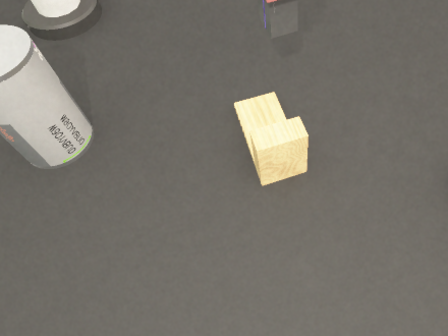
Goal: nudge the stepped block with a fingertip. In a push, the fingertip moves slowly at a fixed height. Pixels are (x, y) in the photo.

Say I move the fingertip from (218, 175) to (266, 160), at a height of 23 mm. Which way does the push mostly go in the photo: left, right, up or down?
right

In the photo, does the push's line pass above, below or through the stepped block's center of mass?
Below it

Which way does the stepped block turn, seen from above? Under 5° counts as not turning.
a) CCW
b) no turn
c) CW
a
